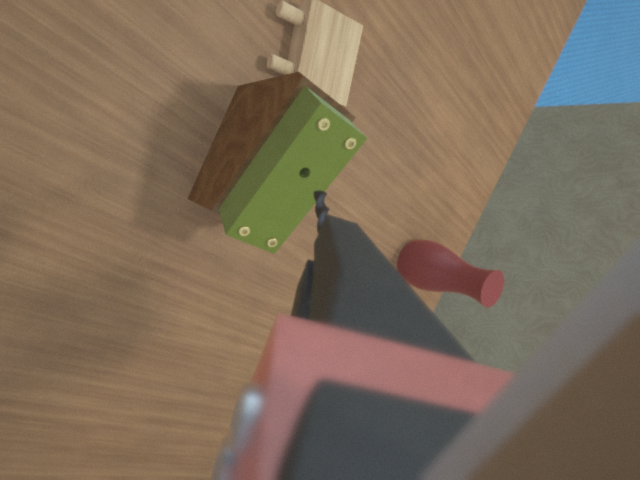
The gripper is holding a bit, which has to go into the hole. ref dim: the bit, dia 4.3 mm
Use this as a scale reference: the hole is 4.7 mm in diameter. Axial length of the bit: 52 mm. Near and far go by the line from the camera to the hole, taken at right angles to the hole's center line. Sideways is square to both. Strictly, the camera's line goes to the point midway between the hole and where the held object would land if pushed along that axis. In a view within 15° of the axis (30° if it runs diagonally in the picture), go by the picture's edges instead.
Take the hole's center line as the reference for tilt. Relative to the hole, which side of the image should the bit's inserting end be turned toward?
Left
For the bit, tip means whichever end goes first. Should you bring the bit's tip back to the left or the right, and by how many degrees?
The left, 10°
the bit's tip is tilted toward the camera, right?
no
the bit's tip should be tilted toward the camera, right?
yes
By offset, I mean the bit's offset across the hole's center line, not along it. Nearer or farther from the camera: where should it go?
farther
